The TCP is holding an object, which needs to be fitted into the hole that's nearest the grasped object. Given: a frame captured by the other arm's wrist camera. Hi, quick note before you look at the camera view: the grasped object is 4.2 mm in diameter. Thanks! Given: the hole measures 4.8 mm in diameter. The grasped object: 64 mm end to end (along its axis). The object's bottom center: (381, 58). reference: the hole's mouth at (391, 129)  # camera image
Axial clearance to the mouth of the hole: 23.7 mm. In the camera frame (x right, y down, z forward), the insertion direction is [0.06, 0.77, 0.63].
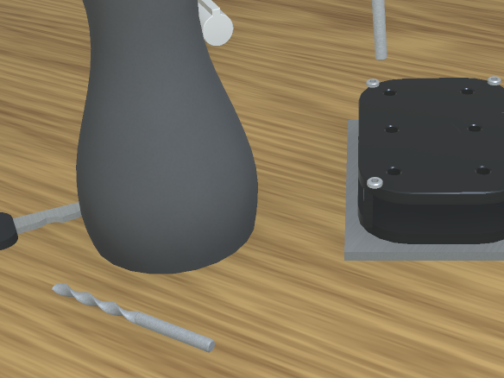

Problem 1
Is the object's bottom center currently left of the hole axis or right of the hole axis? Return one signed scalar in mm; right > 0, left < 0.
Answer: -4.4
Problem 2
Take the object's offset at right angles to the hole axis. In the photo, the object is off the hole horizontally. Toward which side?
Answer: The left side
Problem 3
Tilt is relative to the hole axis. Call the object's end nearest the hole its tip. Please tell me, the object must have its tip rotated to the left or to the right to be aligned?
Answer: To the left.
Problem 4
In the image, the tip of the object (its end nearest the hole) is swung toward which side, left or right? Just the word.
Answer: right
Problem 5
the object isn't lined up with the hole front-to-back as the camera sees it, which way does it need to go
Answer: forward, toward the camera
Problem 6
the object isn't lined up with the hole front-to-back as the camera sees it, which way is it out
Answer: back, away from the camera
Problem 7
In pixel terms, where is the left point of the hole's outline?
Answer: (385, 129)
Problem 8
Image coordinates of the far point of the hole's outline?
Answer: (391, 125)
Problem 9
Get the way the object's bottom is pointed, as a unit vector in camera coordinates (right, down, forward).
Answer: [0.13, 0.81, 0.58]
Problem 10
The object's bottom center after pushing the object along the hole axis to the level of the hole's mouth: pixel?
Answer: (379, 119)
